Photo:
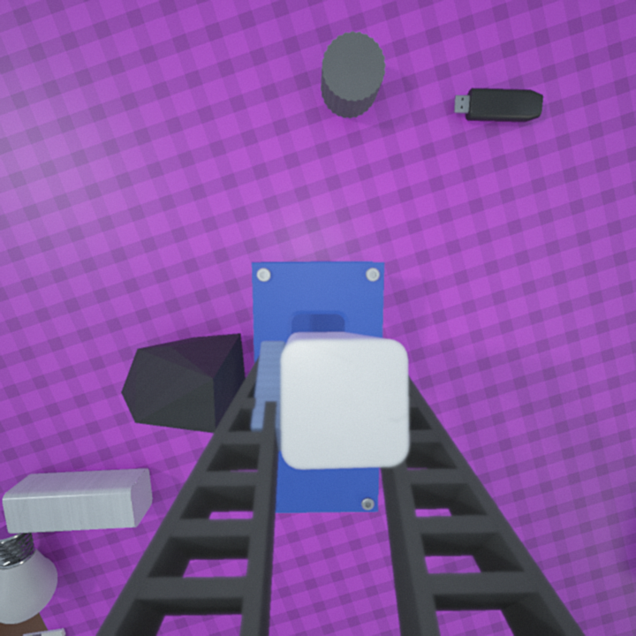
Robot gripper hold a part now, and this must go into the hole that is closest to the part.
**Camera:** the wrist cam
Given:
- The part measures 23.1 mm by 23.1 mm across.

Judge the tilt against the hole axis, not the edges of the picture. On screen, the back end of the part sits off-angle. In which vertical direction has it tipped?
Up

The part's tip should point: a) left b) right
b

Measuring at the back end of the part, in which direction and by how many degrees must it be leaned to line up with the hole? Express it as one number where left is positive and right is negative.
+2.4°

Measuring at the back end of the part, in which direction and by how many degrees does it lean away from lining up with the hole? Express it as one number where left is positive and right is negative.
-2.4°
